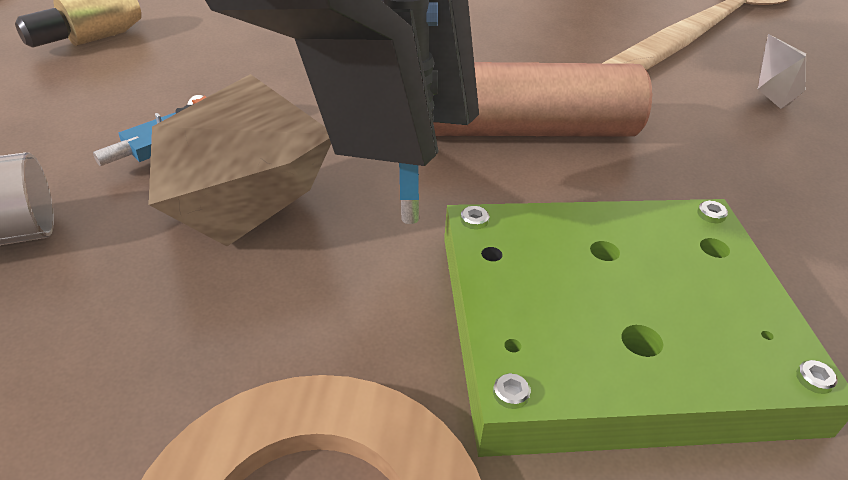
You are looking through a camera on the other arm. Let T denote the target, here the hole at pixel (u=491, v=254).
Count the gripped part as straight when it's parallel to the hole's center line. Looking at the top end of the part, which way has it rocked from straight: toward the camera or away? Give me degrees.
Away from the camera, 6°
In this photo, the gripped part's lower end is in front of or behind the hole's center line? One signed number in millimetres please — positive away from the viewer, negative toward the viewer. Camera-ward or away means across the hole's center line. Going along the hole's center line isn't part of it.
+8.5
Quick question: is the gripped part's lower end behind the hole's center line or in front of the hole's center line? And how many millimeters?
behind, 8.5 mm
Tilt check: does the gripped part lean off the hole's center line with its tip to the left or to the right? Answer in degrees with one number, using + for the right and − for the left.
+3
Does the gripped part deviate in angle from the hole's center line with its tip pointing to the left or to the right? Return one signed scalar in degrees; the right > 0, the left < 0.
+3
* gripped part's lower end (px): (410, 219)
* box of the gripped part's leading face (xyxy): [401, 214, 419, 224]
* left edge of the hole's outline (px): (481, 253)
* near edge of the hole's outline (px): (491, 261)
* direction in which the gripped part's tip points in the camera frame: [0.00, 0.81, 0.58]
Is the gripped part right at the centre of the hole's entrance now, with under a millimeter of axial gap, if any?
yes
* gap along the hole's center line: 0.3 mm
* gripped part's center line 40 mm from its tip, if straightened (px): (415, 47)
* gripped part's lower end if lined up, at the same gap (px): (492, 252)
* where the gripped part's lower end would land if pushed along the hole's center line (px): (410, 220)
